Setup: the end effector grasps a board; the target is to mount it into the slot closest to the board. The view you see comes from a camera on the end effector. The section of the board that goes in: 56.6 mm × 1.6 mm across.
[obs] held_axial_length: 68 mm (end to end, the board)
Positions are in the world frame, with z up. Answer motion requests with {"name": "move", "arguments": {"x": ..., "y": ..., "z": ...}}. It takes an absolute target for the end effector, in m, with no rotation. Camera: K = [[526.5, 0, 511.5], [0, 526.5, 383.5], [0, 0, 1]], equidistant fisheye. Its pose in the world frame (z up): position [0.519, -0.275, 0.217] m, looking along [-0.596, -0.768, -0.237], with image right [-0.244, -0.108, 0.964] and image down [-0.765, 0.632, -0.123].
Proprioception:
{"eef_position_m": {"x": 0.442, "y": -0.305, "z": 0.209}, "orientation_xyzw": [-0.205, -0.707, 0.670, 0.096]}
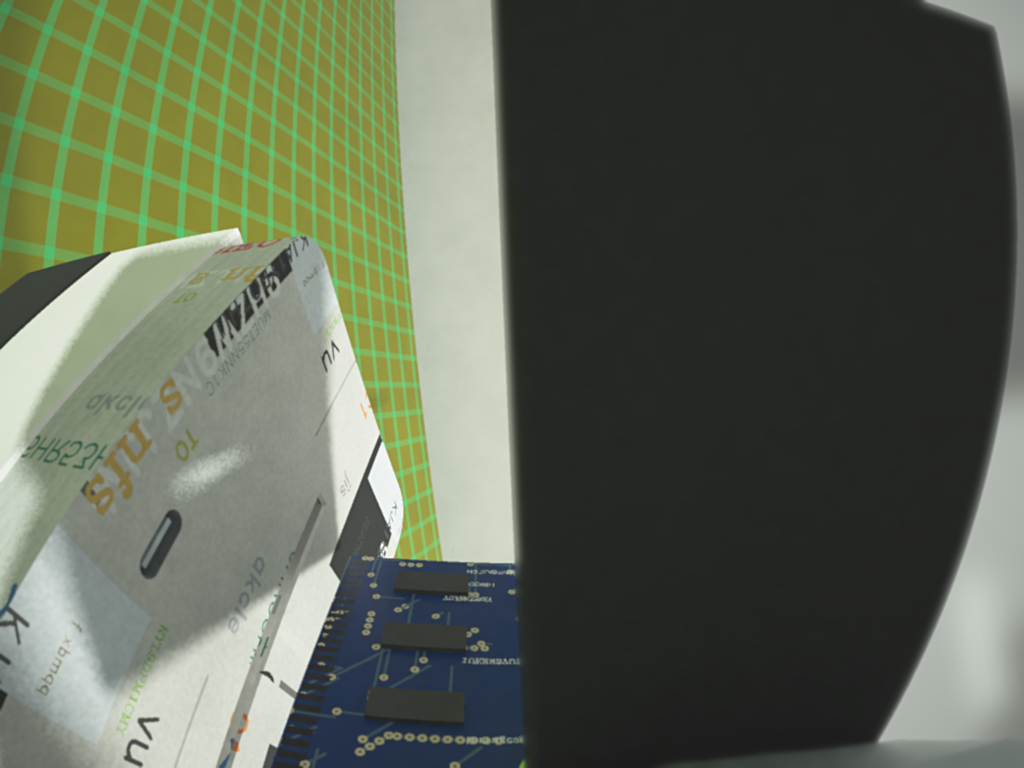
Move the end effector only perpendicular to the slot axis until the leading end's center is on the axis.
{"name": "move", "arguments": {"x": 0.444, "y": -0.305, "z": 0.209}}
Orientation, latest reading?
[-0.205, -0.707, 0.670, 0.096]
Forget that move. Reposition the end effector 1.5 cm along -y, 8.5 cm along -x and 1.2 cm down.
{"name": "move", "arguments": {"x": 0.357, "y": -0.320, "z": 0.197}}
